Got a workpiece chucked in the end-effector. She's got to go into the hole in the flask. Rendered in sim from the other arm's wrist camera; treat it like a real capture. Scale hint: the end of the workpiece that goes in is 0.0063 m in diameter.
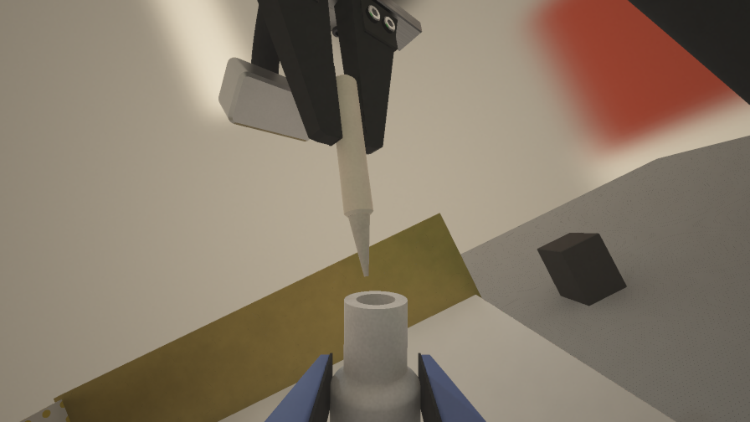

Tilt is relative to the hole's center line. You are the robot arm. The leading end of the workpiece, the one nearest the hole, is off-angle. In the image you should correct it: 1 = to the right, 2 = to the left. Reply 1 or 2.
2
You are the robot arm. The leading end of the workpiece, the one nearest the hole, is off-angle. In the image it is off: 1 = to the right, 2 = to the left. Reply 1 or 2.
1
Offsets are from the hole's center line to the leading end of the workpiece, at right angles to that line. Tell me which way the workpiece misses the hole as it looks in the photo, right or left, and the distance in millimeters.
Left, 2.6 millimeters
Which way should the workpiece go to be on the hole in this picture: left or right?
right
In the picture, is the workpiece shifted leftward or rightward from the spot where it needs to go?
It's shifted leftward.
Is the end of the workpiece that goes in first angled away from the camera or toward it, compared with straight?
toward
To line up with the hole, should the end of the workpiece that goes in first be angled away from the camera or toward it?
away
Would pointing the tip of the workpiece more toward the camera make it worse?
Yes
